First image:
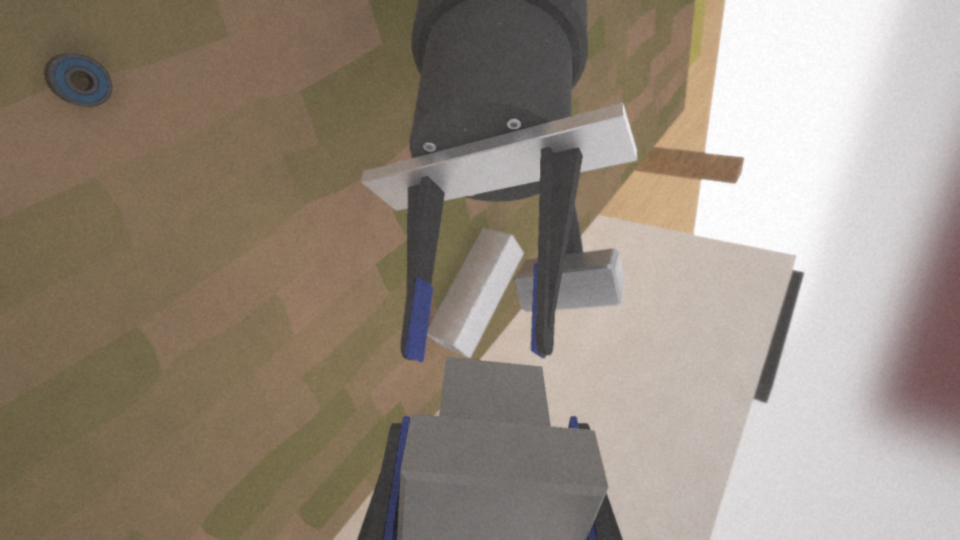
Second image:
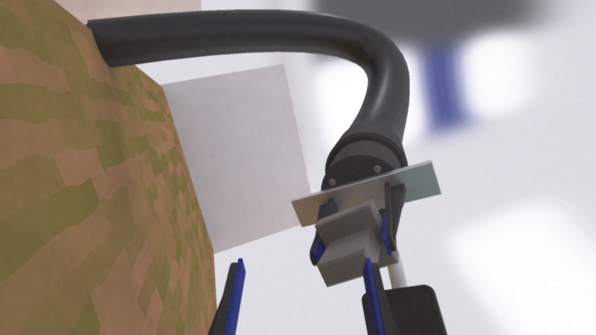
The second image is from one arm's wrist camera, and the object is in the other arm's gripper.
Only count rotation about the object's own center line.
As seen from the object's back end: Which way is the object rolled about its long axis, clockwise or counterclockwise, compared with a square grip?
clockwise
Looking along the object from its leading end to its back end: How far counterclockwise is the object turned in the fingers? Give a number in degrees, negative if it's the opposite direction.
+8
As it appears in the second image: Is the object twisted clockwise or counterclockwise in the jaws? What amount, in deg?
counterclockwise, 8°
